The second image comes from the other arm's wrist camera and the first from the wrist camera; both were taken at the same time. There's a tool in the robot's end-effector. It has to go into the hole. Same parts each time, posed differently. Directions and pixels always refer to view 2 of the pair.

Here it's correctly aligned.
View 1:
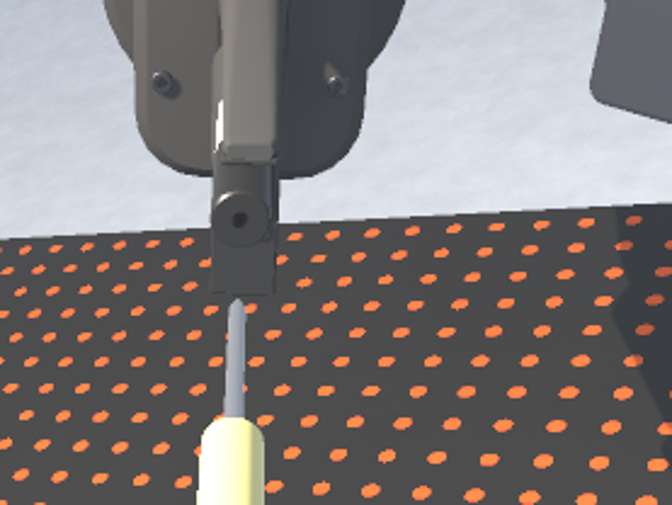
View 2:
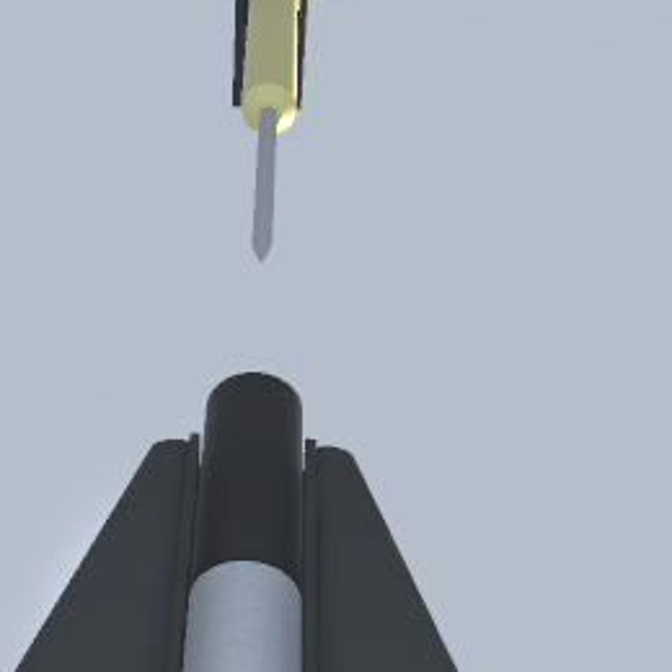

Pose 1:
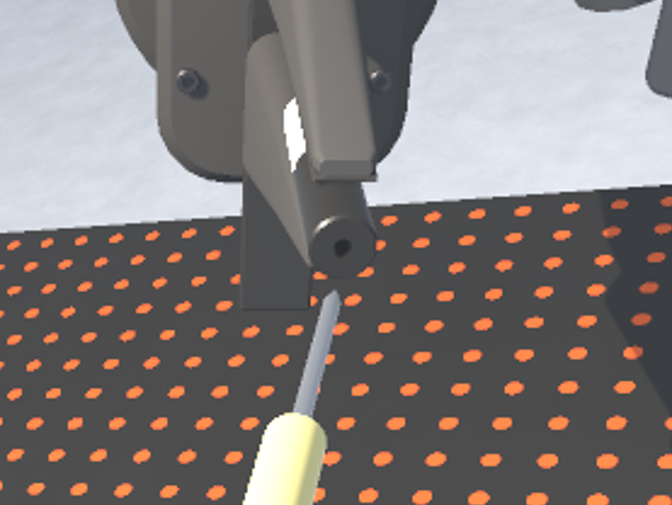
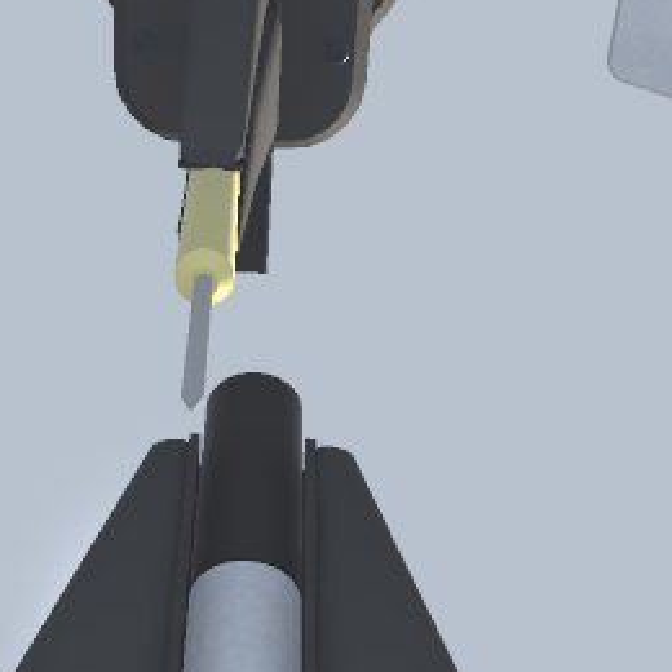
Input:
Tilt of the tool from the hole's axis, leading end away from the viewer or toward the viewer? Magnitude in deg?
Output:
toward, 12.4°
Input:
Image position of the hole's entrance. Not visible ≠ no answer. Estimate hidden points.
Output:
(254, 408)
